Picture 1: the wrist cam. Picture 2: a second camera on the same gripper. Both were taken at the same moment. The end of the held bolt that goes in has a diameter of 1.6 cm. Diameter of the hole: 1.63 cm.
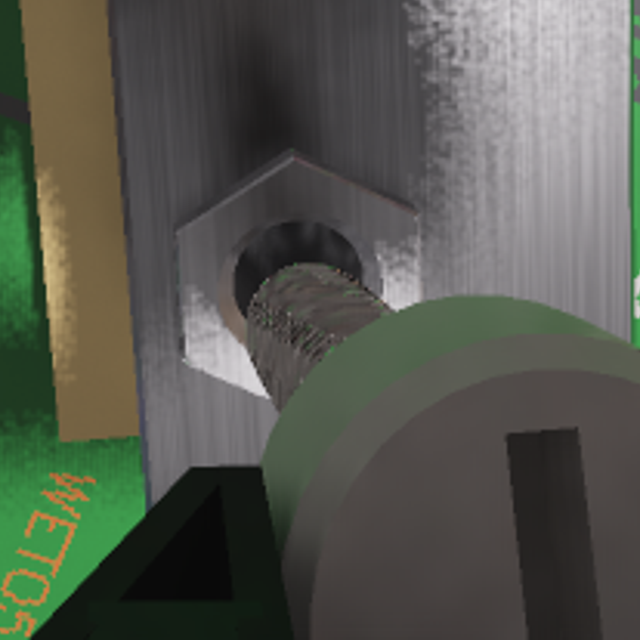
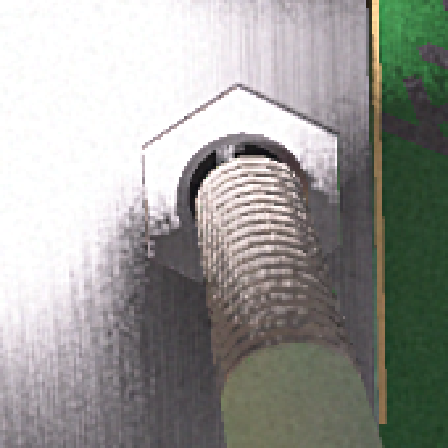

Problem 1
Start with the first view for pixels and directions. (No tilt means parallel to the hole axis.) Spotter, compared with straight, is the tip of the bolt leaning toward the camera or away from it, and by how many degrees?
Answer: Away from the camera, 17.4°
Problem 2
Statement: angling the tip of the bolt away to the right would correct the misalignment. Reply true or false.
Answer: true
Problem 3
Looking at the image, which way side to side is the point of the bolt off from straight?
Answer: Left
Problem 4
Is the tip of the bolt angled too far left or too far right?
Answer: Too far left
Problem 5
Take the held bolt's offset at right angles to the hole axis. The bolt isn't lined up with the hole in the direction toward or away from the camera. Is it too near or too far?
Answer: Too far
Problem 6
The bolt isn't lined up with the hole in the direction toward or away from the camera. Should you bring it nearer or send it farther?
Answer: Nearer
